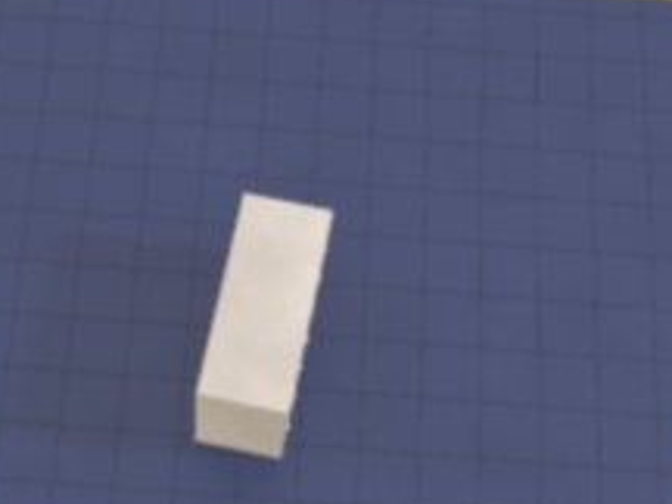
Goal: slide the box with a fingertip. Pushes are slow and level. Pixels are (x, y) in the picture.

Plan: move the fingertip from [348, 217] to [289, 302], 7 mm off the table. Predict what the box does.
It slides along with almost no turn.
